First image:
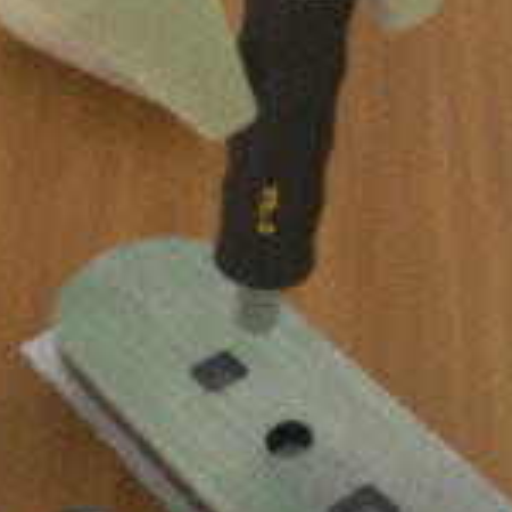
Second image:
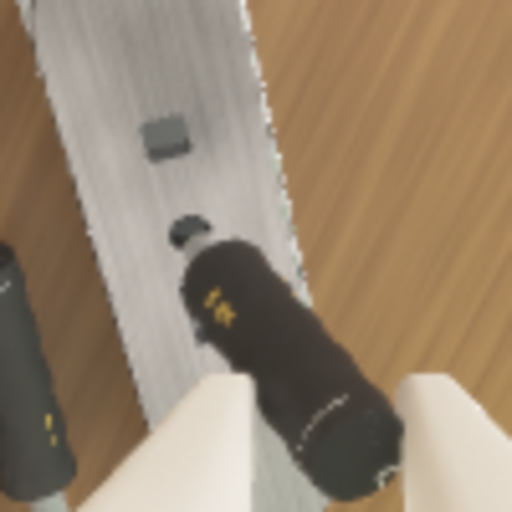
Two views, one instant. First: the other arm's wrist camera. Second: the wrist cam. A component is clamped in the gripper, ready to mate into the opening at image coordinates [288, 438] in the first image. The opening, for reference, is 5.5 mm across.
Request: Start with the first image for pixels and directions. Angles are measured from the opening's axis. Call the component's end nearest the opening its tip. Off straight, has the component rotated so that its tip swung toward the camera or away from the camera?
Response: Toward the camera
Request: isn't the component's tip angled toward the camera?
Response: yes
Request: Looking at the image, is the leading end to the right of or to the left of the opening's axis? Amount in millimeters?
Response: Left, 2 mm
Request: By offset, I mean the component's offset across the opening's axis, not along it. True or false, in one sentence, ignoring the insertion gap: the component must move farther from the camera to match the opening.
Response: False, it must not move farther from the camera.
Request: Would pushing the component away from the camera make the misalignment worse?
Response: Yes
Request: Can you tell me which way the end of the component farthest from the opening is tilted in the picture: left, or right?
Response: Right
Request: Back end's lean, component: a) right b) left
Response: a
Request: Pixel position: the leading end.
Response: [255, 320]
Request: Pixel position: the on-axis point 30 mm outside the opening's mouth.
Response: [260, 251]
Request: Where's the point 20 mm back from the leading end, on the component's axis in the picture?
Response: [275, 172]
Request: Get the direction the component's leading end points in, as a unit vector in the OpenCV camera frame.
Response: [-0.06, 0.68, 0.73]
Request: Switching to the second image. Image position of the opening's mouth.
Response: [190, 234]
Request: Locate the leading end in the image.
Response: [200, 250]
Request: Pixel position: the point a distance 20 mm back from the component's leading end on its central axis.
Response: [261, 328]
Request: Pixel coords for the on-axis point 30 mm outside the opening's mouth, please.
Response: [215, 355]
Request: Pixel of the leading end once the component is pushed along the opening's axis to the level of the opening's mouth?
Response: [189, 196]
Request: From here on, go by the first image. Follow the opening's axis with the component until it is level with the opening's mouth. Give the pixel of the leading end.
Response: [269, 408]
